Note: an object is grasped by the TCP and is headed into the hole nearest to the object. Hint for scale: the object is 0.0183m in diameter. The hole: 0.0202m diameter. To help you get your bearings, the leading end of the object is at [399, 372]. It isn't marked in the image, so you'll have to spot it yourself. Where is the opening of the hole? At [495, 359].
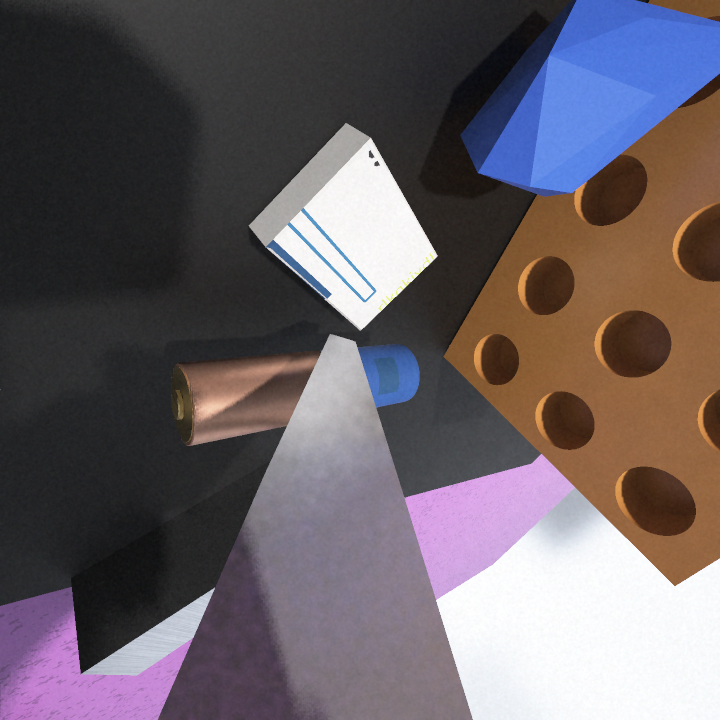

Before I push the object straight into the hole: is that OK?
Yes. It's lined up and straight, so slide it straight in.
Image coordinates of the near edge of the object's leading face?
[420, 370]
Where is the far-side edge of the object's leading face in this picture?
[380, 375]
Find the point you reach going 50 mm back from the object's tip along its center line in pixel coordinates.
[247, 394]
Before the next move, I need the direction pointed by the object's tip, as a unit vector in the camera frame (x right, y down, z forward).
[0.79, -0.09, 0.61]
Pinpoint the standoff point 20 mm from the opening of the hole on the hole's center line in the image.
[462, 363]
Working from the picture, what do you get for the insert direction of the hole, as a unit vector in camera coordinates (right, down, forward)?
[0.79, -0.08, 0.61]
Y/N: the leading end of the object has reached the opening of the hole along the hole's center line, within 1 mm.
no
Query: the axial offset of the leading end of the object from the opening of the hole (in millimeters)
52 mm
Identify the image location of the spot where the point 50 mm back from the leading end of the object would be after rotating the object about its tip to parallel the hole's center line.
[246, 393]
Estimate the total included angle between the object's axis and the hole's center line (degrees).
0°
